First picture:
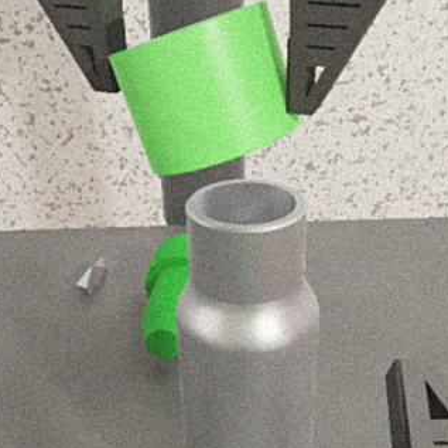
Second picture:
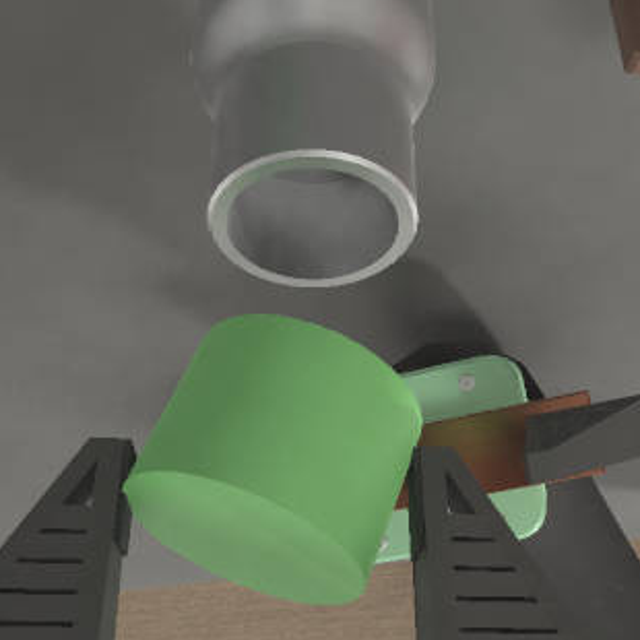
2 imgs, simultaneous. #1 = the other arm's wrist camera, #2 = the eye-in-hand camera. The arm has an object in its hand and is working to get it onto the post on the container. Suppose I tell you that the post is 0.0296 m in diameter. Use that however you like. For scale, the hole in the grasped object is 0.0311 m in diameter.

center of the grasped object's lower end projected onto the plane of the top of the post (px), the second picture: [310, 283]
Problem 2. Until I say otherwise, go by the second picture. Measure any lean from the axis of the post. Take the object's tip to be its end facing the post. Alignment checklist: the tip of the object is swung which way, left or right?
right
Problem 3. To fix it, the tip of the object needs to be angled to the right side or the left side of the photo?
It needs to be angled to the left side.
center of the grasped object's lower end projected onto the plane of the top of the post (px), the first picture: [228, 226]
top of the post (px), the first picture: [246, 202]
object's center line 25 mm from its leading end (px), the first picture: [186, 28]
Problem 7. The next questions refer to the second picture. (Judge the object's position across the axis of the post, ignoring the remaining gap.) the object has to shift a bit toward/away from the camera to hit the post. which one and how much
toward, 13.2 mm
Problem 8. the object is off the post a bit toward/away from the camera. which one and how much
away, 13.2 mm
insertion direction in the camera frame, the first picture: [0.01, 0.83, 0.56]
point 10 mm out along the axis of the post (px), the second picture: [312, 287]
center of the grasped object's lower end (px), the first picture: [226, 146]
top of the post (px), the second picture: [312, 228]
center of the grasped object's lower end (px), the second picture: [309, 392]
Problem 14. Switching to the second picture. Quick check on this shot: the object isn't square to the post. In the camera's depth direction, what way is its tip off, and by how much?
Away from the camera, 4.6°
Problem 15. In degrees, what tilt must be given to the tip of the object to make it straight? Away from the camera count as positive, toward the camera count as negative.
-4.6°
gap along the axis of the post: 19.0 mm
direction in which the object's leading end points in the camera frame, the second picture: [0.34, -0.80, 0.49]
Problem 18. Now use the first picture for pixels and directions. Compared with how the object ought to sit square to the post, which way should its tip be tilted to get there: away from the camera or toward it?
Away from the camera
